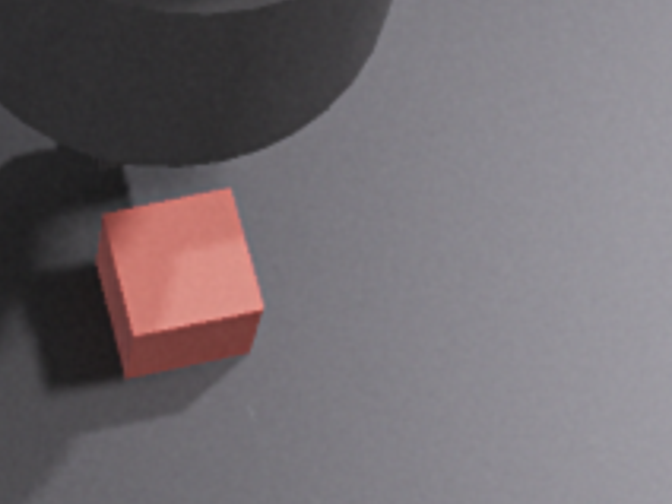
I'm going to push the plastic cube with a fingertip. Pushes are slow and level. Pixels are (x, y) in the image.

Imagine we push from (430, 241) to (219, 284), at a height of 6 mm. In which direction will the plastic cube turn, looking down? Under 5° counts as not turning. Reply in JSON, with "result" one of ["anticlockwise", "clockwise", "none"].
{"result": "none"}
